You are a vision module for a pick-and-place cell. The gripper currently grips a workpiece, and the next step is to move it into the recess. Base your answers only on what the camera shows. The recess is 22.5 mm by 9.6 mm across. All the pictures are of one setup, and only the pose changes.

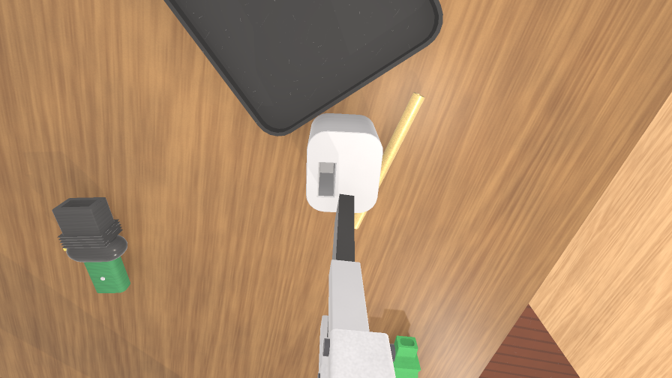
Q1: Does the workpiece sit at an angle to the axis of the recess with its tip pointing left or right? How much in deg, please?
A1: Right, 3°
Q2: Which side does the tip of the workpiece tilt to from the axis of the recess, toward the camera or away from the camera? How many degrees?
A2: Toward, 9°
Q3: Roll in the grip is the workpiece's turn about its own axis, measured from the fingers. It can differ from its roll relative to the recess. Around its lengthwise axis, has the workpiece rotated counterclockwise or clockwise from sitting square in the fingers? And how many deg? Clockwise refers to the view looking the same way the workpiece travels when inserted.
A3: 0°
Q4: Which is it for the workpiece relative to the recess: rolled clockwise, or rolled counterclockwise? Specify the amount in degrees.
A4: Clockwise, 5°
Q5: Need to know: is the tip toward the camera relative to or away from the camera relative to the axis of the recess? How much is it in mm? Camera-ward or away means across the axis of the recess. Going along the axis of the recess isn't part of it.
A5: Away, 14.7 mm
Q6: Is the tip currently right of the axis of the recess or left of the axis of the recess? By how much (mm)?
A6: Right, 10.4 mm
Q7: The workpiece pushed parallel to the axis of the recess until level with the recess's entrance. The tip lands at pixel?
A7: (343, 201)

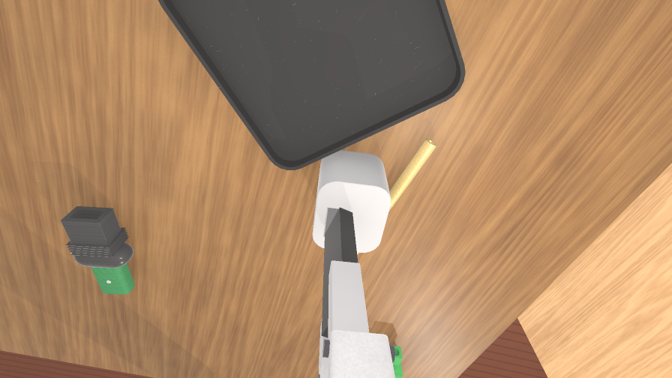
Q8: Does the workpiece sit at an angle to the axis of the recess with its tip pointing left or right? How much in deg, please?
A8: Left, 1°
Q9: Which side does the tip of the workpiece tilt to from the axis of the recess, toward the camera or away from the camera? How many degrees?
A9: Away, 6°
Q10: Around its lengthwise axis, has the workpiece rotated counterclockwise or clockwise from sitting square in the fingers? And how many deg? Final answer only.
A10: Clockwise, 18°
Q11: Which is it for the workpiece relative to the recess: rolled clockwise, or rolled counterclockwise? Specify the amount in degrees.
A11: Clockwise, 18°
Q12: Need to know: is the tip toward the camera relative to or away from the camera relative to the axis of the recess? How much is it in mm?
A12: Toward, 1.8 mm
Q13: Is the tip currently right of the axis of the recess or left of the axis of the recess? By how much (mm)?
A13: Right, 3.1 mm
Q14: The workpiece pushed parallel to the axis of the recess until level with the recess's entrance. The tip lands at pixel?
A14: (338, 221)

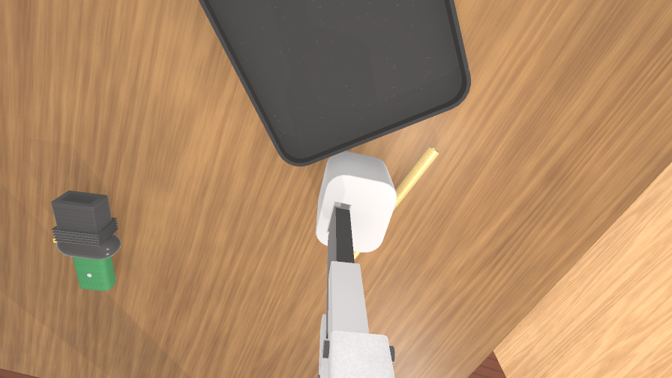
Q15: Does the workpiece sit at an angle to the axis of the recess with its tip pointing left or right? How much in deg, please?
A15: 0°
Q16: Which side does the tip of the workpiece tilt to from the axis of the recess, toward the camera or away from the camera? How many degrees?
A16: 0°
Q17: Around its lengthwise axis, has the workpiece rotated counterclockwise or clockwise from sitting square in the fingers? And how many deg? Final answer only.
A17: Clockwise, 5°
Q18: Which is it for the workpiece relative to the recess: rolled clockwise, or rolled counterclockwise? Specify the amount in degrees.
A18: 0°
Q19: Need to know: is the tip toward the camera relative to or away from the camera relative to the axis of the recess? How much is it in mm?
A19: 0.0 mm
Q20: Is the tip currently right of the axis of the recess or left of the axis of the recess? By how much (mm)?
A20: 0.0 mm
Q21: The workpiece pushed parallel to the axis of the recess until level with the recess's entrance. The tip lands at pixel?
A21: (338, 218)

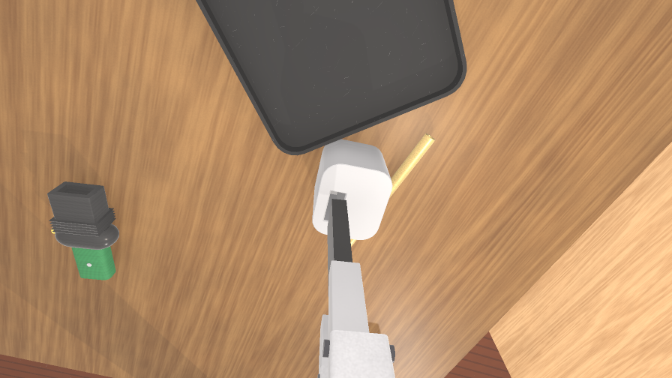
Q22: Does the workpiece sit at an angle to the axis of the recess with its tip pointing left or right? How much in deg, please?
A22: Left, 1°
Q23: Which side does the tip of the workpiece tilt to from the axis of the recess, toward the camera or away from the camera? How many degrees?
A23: Toward, 3°
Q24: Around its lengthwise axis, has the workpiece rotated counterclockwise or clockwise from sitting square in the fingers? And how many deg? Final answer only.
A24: 0°
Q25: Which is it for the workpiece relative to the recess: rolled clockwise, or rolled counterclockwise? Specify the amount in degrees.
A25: Counterclockwise, 5°
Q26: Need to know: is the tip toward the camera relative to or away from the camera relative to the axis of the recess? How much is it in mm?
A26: Toward, 1.9 mm
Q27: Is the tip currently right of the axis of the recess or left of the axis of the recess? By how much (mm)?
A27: Right, 1.2 mm
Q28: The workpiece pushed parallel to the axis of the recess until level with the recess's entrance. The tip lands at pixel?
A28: (336, 205)

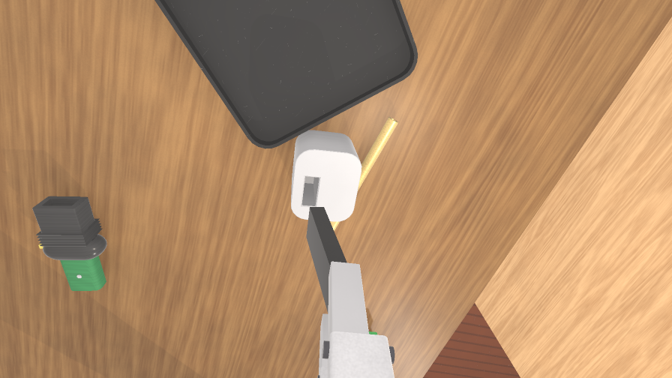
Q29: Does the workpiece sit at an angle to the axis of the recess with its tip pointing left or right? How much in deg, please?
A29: Left, 8°
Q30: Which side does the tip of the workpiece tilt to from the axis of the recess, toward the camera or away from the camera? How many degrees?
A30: Toward, 1°
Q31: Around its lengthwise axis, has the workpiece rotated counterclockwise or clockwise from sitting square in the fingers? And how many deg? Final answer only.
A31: 0°
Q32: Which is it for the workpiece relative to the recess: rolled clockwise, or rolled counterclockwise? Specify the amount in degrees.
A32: Counterclockwise, 1°
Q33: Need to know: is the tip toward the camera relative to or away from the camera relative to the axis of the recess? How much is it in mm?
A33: Away, 5.5 mm
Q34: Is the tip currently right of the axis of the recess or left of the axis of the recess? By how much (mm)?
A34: Right, 1.4 mm
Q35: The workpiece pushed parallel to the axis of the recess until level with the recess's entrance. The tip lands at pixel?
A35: (312, 199)

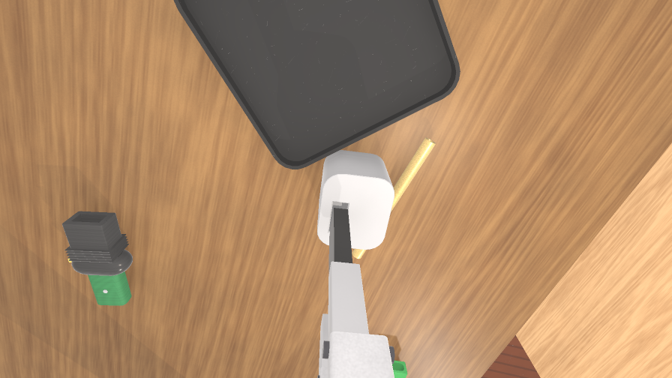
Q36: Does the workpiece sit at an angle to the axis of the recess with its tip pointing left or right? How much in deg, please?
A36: 0°
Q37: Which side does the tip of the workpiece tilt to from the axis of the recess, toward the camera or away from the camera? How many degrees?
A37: 0°
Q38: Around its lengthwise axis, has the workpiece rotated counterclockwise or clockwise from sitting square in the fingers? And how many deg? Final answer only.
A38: 0°
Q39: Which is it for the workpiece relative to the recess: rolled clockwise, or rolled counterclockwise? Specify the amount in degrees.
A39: 0°
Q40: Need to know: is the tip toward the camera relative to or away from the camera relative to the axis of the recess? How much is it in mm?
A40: 0.0 mm
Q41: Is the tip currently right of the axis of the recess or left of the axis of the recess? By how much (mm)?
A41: 0.0 mm
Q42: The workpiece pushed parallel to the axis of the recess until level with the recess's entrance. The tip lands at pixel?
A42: (338, 218)

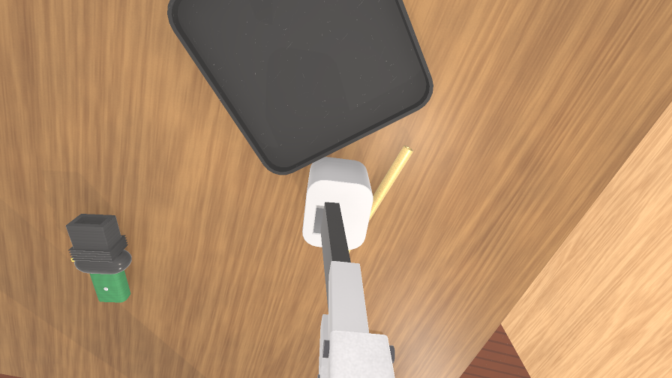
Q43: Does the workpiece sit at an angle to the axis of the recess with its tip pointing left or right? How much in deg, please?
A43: Left, 5°
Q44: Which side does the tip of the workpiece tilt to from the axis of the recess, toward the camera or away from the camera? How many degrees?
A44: Toward, 4°
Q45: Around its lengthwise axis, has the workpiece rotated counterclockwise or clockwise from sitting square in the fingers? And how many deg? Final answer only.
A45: 0°
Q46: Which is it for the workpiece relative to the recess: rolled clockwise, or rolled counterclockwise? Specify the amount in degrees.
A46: 0°
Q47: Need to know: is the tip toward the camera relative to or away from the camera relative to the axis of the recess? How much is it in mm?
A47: Toward, 15.7 mm
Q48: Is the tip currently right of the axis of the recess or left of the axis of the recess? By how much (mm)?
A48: Right, 5.1 mm
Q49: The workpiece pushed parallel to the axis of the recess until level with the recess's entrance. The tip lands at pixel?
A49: (329, 200)

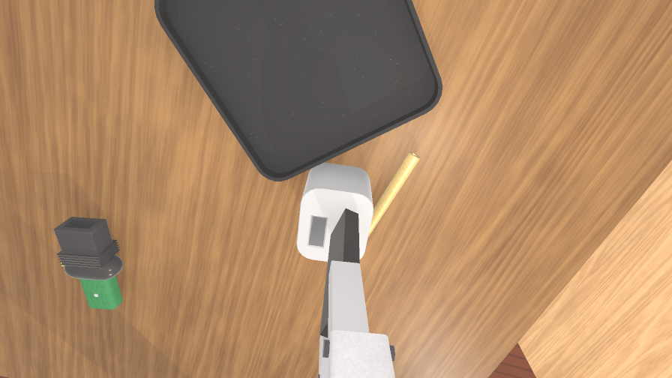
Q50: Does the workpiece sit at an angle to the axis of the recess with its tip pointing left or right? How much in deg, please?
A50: Right, 1°
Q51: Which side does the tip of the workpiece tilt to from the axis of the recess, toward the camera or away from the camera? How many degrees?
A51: 0°
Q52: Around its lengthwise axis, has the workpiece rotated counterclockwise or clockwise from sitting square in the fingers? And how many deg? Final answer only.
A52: Clockwise, 17°
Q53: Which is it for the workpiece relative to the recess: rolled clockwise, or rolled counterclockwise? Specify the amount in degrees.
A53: Clockwise, 17°
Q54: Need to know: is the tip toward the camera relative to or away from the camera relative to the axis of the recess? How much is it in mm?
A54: Toward, 8.3 mm
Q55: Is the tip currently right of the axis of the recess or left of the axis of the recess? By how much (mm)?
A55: Right, 16.6 mm
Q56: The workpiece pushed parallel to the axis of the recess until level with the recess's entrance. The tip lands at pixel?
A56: (344, 223)
